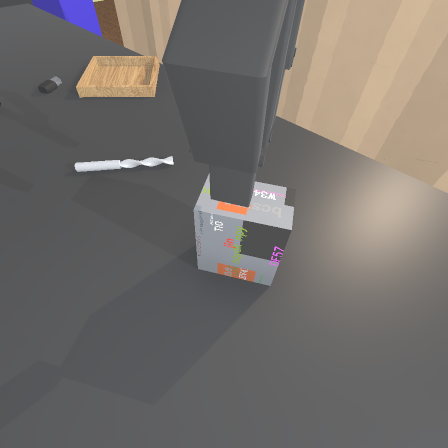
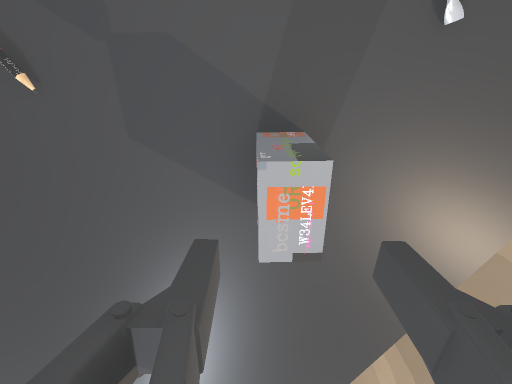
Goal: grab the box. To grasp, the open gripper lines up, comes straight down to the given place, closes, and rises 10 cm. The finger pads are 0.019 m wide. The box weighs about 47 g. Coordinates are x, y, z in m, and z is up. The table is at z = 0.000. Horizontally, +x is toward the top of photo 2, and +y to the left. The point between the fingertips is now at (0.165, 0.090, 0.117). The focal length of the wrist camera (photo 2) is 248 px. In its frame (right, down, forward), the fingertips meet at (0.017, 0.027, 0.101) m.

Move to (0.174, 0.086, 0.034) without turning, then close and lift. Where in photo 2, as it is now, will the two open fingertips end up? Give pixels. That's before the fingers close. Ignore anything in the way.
(239, 170) and (330, 171)

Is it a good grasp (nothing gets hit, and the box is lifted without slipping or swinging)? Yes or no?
Yes

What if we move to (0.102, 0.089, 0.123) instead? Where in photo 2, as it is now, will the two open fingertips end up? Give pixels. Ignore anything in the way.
(227, 370) and (358, 370)

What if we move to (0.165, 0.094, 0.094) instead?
(217, 227) and (346, 228)

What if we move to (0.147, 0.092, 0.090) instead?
(222, 252) and (342, 253)

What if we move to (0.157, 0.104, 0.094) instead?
(197, 240) and (324, 242)

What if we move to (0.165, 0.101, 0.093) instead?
(203, 226) and (332, 228)

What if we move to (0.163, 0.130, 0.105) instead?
(133, 245) and (275, 246)

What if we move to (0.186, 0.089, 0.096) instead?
(223, 190) and (365, 192)
